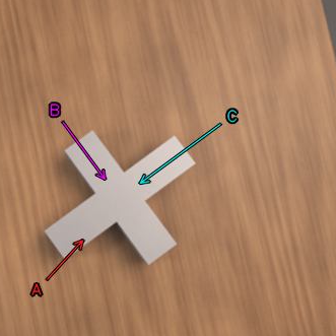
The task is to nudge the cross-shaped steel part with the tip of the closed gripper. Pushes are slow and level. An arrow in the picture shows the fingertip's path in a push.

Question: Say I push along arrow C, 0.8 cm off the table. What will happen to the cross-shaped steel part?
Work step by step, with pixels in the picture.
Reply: The push goes from [220, 124] to [140, 183].
In the picture, it goes mostly left.
The center of mass is at [118, 197].
The push's line passes through the center of mass.
Pushing left, through the center of mass, slides it with almost no turn.
Answer: It slides along with almost no turn.
